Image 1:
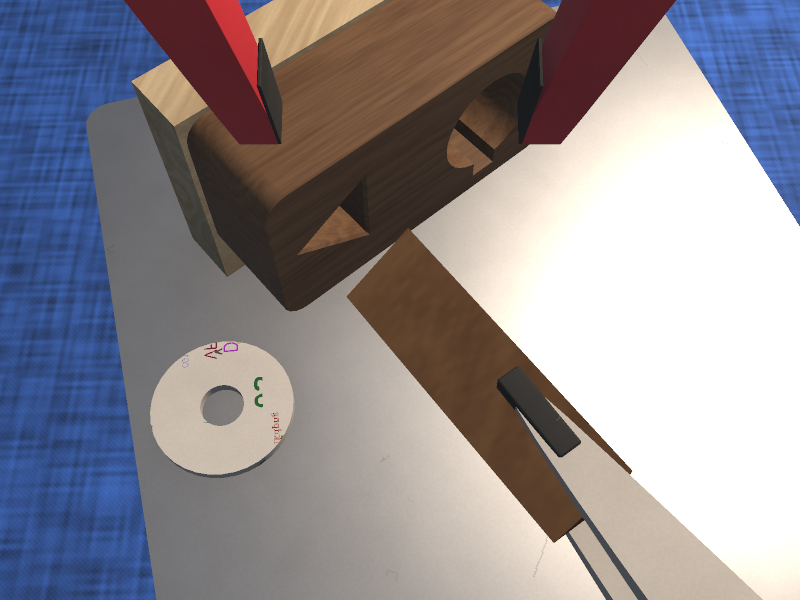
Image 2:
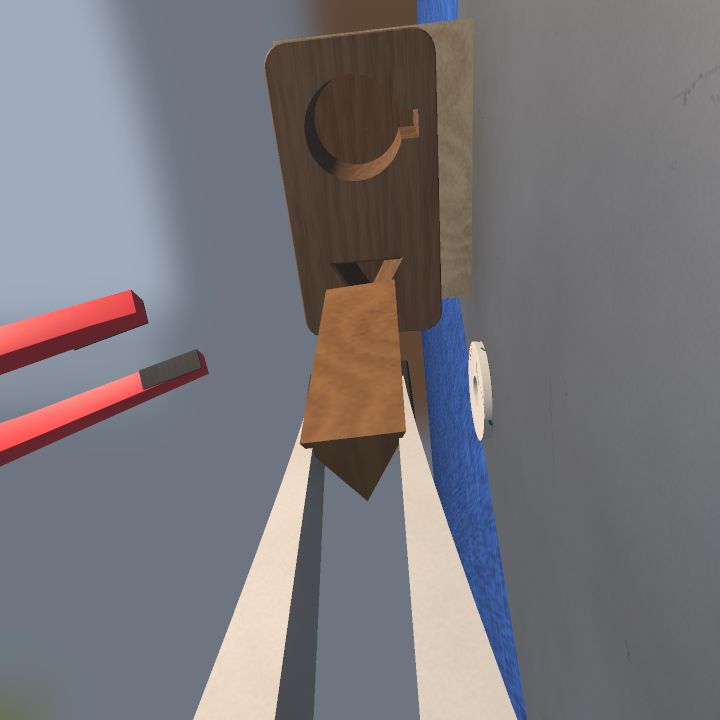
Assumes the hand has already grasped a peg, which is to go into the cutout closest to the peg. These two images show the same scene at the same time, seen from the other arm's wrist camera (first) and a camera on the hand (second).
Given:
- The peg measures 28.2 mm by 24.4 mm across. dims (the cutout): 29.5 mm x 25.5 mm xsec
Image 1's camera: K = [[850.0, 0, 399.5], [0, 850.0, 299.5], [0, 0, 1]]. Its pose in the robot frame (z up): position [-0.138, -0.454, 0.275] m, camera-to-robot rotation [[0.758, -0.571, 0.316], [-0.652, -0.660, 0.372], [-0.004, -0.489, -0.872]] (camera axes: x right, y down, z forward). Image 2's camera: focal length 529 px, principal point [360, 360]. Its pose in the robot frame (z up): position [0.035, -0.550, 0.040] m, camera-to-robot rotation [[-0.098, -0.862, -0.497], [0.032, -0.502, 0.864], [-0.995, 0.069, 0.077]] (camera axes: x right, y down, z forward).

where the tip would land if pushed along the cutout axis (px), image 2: [364, 282]
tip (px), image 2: [363, 302]
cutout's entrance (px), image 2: [367, 280]
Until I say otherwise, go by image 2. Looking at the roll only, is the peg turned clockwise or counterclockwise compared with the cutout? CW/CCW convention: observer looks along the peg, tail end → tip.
counterclockwise
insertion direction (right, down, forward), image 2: [0.03, -0.50, 0.86]
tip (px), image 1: [389, 266]
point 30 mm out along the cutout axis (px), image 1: [407, 283]
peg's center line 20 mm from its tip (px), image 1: [430, 312]
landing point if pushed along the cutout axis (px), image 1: [343, 220]
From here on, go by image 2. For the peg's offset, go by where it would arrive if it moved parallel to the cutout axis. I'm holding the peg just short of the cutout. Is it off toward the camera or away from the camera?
It's off away from the camera.
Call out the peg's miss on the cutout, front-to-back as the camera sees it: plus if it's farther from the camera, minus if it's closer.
+0.8 mm
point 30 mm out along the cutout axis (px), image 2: [366, 308]
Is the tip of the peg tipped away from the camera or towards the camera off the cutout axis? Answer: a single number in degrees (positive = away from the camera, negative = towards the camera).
-3
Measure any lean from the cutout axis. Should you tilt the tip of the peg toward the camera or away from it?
away
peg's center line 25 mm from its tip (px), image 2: [362, 333]
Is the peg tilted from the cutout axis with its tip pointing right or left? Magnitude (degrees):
1° left
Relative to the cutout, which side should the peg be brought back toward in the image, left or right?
Right
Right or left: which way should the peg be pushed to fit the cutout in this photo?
It should be pushed to the right.
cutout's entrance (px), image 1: [345, 221]
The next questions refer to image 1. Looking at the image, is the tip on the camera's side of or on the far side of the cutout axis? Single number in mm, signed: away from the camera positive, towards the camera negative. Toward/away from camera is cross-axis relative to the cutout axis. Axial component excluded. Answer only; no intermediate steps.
-1.6
